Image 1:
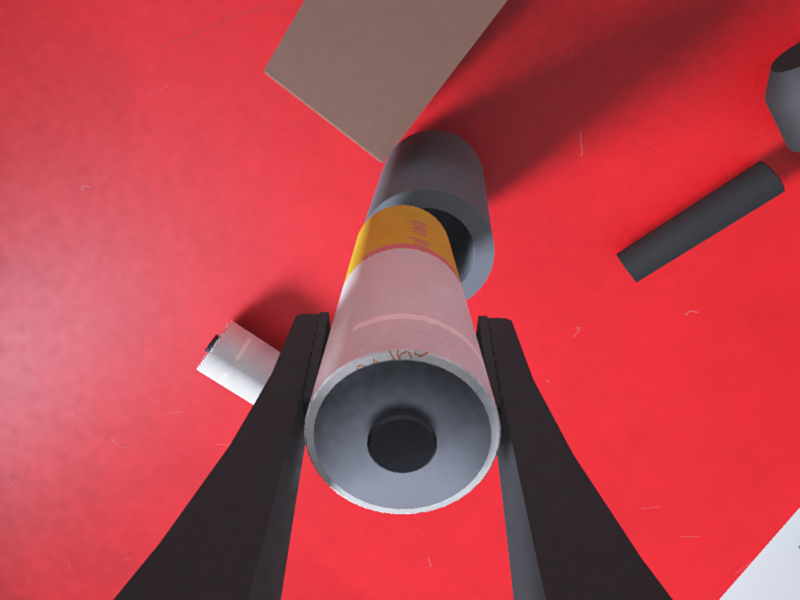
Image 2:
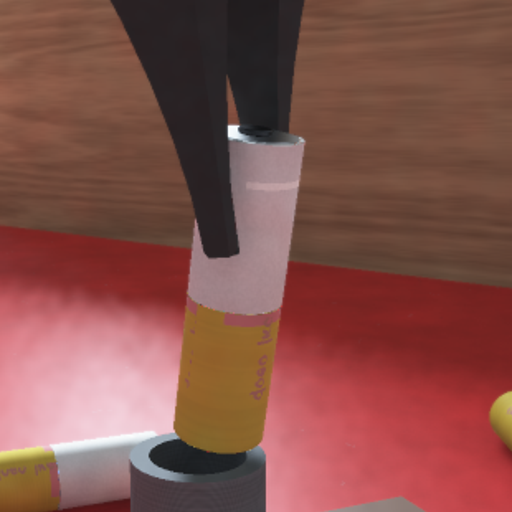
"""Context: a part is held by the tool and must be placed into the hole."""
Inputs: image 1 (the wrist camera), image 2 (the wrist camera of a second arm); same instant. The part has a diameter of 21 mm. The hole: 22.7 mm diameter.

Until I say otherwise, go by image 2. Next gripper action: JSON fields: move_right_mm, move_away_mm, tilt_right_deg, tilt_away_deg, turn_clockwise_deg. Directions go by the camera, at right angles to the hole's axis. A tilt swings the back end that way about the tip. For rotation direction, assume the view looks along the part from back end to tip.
{"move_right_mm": -4.7, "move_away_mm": -3.2, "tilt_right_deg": -6, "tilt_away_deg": 8, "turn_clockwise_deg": 0}
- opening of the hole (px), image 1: (425, 254)
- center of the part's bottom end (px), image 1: (402, 251)
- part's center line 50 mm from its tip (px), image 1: (402, 353)
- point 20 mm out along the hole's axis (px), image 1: (421, 297)
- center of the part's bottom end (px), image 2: (218, 431)
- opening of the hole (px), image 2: (197, 454)
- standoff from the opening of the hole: 4.5 mm
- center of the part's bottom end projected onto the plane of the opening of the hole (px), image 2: (218, 449)
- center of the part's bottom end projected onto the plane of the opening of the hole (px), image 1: (403, 243)
